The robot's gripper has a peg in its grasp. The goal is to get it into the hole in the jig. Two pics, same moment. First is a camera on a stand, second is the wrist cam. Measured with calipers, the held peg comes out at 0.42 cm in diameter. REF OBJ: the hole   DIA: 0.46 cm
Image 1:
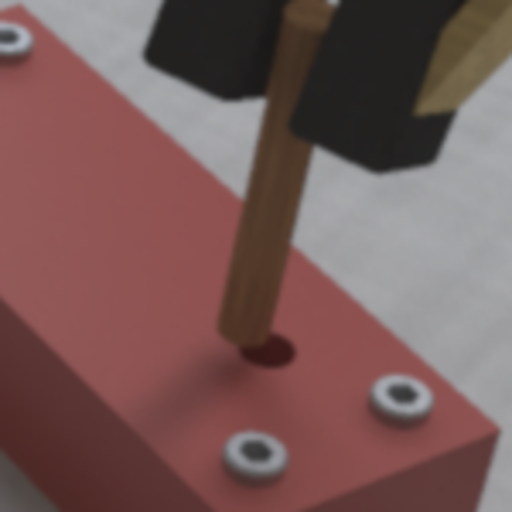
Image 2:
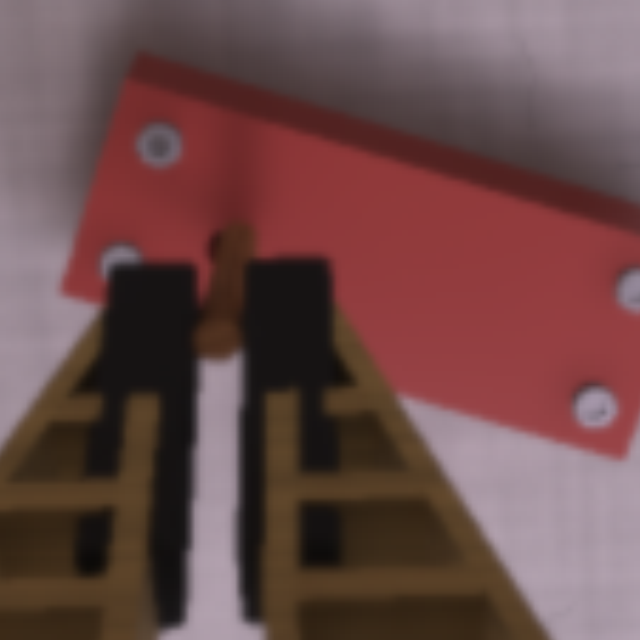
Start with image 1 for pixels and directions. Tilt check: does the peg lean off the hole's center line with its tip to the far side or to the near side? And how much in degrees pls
1° to the far side

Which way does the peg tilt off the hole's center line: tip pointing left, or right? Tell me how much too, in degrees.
1° left

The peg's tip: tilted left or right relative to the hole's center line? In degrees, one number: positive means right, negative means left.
-1

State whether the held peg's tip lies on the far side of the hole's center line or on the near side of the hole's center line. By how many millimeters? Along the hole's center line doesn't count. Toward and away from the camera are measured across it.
1.1 mm to the near side

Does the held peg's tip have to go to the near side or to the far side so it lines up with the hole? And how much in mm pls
1.1 mm to the far side
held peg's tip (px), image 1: (243, 329)
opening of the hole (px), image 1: (266, 349)
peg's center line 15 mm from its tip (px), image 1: (278, 173)
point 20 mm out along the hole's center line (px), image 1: (312, 137)
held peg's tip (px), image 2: (239, 240)
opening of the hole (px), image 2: (227, 250)
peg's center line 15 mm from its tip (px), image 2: (228, 288)
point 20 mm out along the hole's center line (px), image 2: (217, 319)
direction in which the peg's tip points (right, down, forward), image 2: [0.01, -0.15, 0.99]
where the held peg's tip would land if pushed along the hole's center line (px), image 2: (240, 233)
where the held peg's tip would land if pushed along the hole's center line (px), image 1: (238, 352)

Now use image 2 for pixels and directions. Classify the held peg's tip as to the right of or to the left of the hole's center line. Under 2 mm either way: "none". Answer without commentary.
none

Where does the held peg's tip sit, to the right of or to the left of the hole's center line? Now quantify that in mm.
1.1 mm right
